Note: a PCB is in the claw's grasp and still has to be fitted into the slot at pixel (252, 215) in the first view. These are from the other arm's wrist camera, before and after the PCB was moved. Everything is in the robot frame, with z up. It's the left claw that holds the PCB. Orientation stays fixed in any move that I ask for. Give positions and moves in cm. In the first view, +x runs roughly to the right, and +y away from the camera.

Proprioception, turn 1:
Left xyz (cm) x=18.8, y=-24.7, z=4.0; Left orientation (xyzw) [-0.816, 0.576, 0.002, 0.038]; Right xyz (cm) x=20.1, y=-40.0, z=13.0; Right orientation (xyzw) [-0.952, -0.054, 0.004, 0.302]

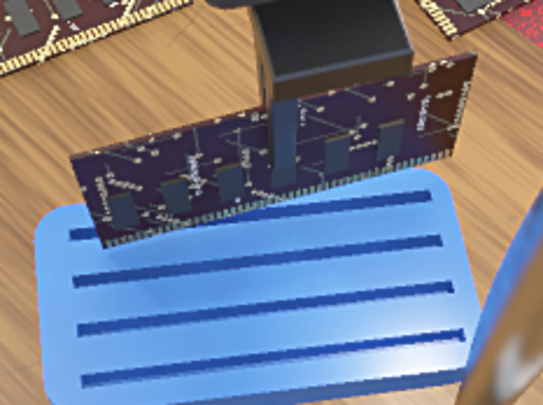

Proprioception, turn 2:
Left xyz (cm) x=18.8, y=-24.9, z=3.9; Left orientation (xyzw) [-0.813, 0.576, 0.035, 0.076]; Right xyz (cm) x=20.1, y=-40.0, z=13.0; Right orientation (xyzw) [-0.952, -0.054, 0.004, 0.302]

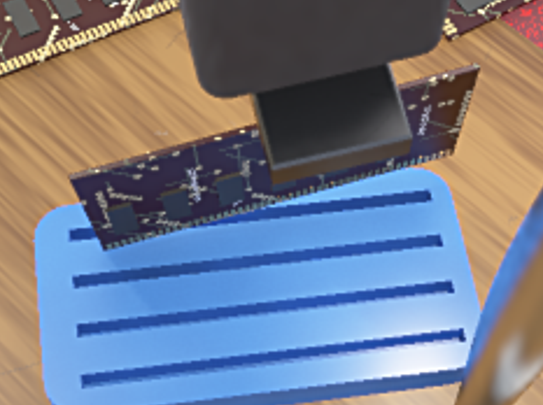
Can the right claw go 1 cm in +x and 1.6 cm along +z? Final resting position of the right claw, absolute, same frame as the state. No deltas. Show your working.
Now at x=20.1, y=-40.0, z=13.0
Move by x=1.0, y=0.0, z=1.6
x: 20.1 + 1.0 = 21.1
y: -40.0 + 0.0 = -40.0
z: 13.0 + 1.6 = 14.6
Answer: x=21.1, y=-40.0, z=14.6
